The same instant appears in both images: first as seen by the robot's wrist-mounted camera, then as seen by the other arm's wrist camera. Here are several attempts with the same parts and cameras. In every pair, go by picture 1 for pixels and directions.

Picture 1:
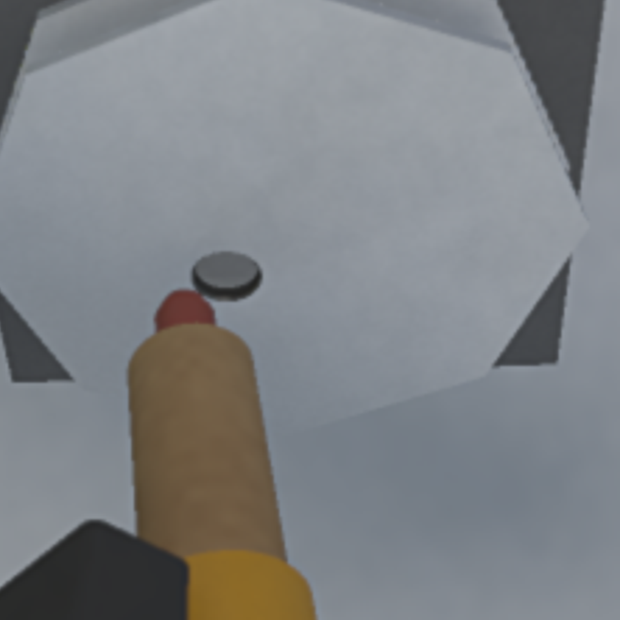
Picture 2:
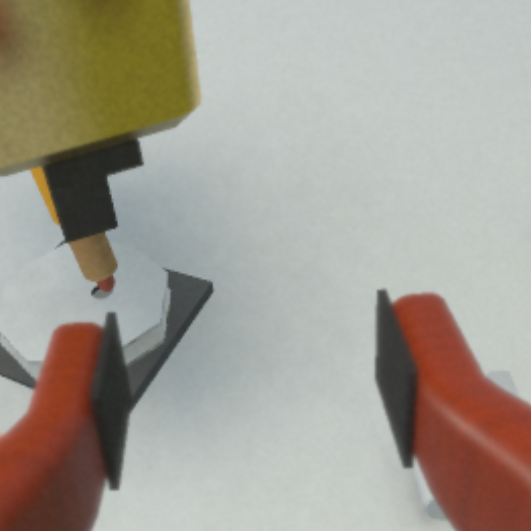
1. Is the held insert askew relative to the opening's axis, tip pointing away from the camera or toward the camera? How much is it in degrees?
away, 4°

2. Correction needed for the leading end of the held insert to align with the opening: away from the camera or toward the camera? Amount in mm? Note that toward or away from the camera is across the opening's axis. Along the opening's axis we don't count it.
away, 0.8 mm

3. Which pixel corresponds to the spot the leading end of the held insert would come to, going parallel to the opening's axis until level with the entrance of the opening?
x=184, y=270

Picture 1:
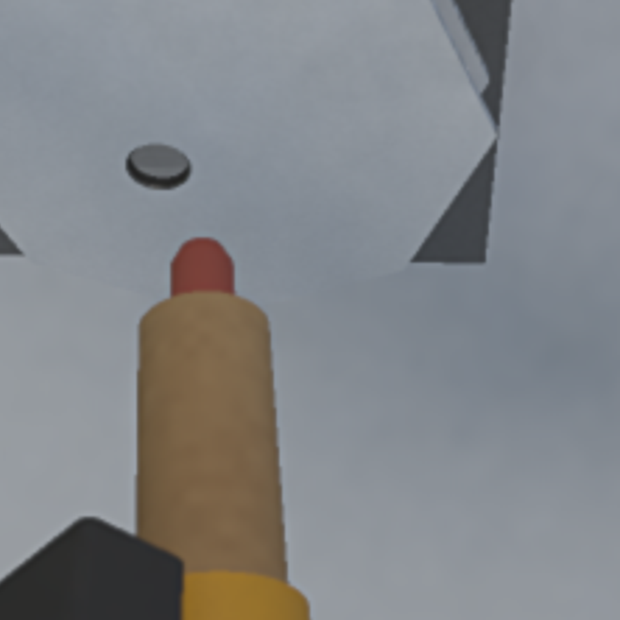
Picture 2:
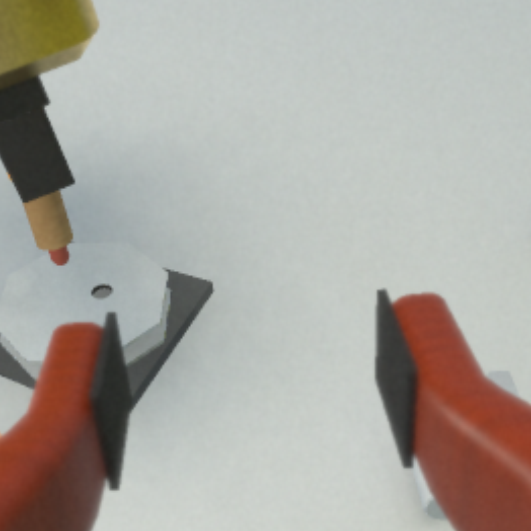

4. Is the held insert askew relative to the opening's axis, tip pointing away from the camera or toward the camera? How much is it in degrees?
toward, 4°

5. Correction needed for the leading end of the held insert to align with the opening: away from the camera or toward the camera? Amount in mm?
away, 8.2 mm

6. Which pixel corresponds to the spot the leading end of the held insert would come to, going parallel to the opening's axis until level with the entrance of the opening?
x=215, y=118
